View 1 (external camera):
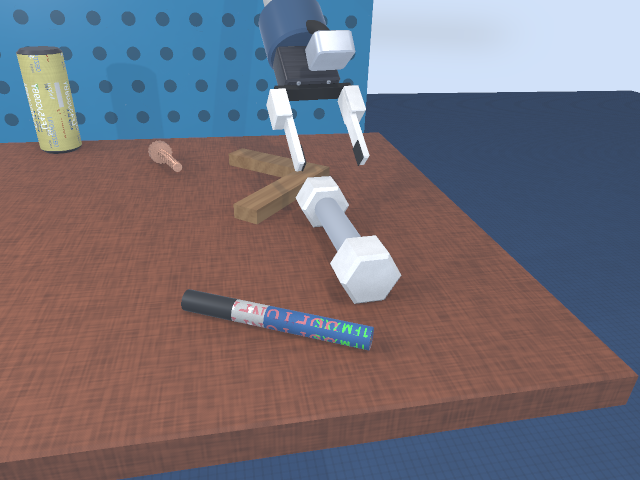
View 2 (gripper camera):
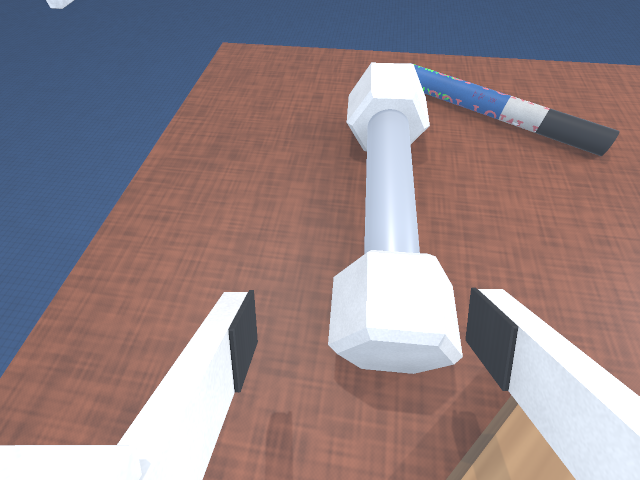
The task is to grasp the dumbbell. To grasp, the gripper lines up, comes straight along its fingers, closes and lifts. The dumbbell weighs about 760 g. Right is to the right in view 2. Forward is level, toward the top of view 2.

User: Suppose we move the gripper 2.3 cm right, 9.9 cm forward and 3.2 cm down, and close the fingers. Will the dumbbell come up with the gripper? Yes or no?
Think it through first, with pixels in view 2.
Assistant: Open fingertips: (329, 163) and (443, 161)
Their height above the table: 2.2 cm
Way in: clear.
The fingers overlap it by 2.7 cm from their tips.
Width at the pads: 2.4 cm
Once gripped, the pads press on it about 5° from head-on.
Weight: about 760 g
Center of mass: (389, 188)
The pads can hold that.
Answer: Yes

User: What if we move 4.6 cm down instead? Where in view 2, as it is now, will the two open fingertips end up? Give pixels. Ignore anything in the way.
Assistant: (276, 360) and (428, 358)

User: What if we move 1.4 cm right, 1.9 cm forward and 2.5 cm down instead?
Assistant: (308, 295) and (468, 293)

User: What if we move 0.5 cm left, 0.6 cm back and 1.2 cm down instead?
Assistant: (244, 348) and (441, 346)

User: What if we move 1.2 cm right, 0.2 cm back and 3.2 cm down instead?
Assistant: (304, 355) and (472, 354)

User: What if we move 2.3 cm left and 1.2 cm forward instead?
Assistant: (187, 280) and (383, 278)
